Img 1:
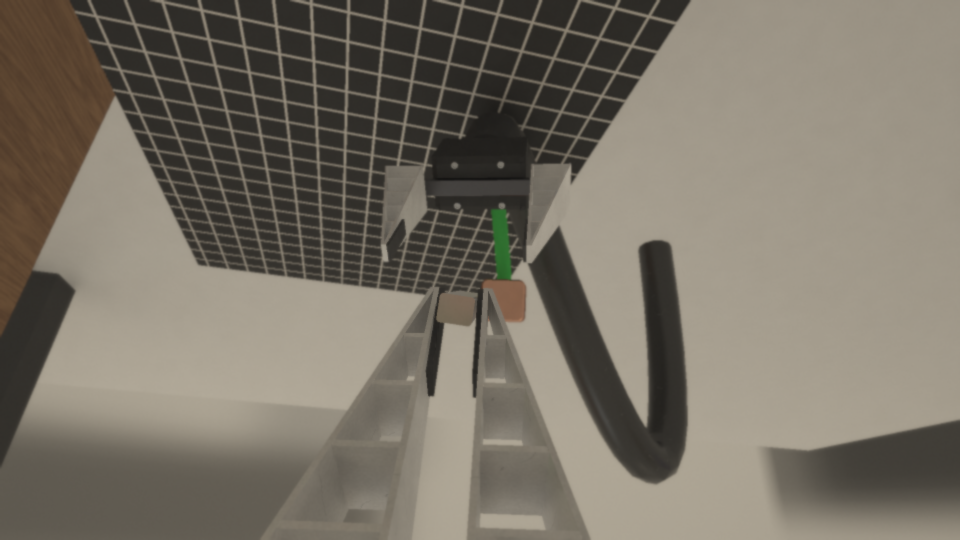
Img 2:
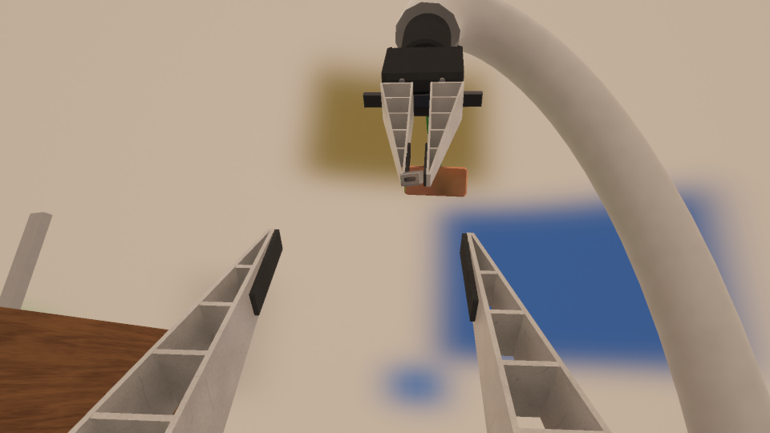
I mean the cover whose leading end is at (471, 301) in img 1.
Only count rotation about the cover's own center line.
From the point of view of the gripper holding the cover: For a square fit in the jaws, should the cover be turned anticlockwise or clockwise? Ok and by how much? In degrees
7 degrees anticlockwise
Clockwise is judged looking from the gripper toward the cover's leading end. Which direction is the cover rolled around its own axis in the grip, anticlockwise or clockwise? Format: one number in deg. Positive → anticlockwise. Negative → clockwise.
-7
